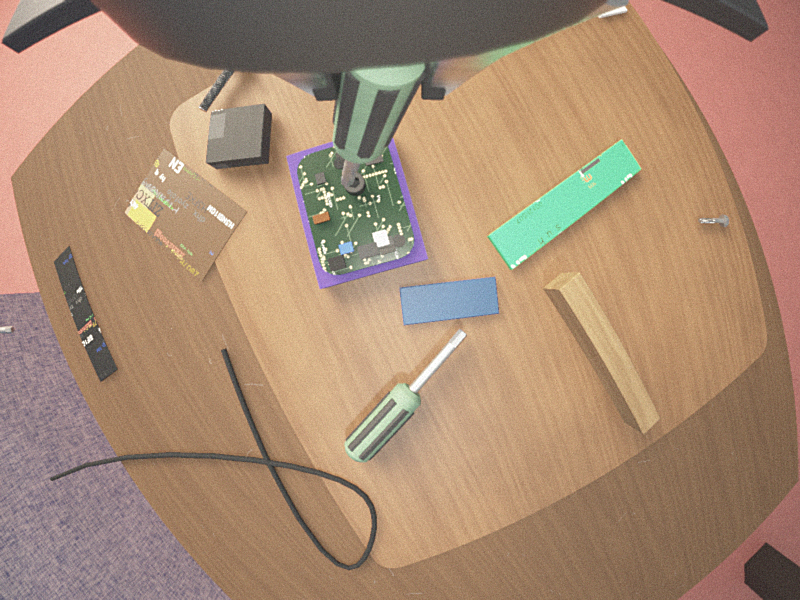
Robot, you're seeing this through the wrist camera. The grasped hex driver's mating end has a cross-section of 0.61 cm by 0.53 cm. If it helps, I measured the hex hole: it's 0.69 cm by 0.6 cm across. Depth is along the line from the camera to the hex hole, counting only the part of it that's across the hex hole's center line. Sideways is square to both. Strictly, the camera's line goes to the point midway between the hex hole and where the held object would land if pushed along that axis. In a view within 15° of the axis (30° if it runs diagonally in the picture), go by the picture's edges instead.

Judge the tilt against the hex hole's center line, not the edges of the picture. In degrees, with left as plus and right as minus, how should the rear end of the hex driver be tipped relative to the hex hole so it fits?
+12°

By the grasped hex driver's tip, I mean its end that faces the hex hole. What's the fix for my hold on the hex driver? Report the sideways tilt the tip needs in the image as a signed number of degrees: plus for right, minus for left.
12°

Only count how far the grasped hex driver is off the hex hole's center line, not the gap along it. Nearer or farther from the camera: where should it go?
farther

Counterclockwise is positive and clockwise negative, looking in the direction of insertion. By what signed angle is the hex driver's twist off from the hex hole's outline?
-16°

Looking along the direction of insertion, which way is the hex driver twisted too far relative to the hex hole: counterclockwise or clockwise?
clockwise
